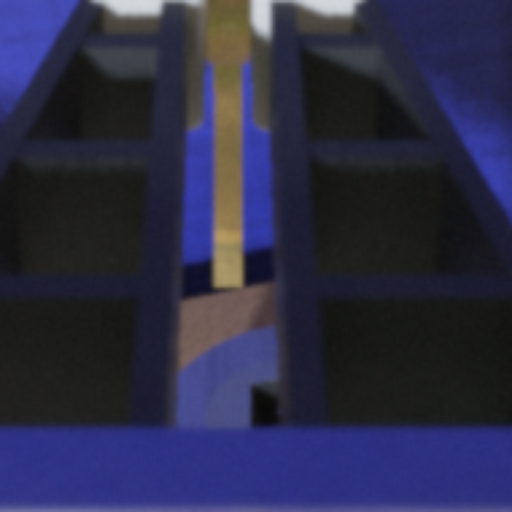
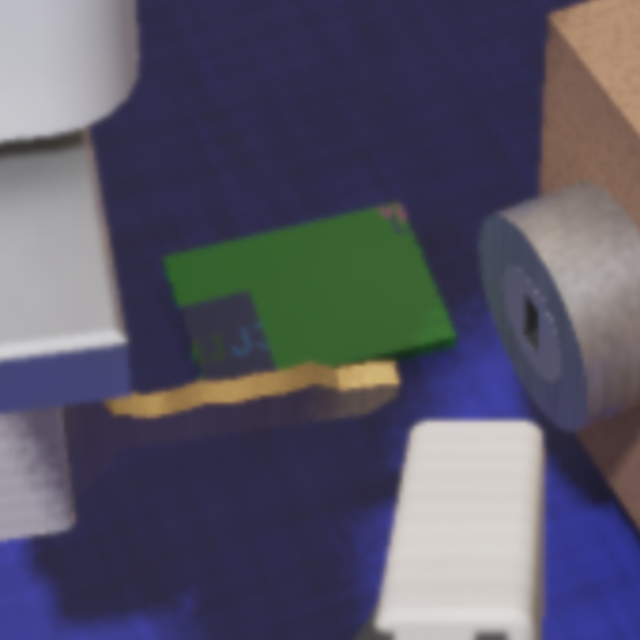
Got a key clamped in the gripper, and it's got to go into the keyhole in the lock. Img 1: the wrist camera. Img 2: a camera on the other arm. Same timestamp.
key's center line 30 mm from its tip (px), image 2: (86, 422)
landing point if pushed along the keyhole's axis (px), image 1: (265, 404)
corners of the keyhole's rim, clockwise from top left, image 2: (525, 292), (539, 312), (537, 354), (524, 334)

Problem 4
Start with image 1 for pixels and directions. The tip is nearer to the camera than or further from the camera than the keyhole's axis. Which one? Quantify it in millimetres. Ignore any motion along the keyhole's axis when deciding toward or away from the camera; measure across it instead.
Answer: 0 mm
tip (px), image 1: (228, 280)
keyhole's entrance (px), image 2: (531, 323)

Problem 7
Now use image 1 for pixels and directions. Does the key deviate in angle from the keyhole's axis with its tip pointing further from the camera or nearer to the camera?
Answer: further

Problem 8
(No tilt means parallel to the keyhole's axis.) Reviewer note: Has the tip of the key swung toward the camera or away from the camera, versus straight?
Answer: The tip has swung 6° away from the camera.
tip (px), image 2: (395, 378)
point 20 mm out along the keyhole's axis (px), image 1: (216, 241)
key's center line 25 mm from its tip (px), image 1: (228, 62)
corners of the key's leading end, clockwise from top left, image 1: (214, 273), (241, 273), (242, 287), (214, 287)
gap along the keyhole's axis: 15 mm
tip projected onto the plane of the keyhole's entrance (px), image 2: (531, 324)
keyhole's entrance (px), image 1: (265, 405)

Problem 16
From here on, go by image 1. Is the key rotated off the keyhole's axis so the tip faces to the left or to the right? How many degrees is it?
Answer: left, 13°

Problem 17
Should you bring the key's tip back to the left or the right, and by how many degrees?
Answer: The right, 13°
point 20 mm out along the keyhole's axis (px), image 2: (352, 395)

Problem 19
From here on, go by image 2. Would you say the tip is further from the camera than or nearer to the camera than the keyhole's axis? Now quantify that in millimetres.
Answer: 0 mm

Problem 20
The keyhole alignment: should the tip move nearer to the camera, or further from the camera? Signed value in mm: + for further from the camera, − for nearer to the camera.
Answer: 0
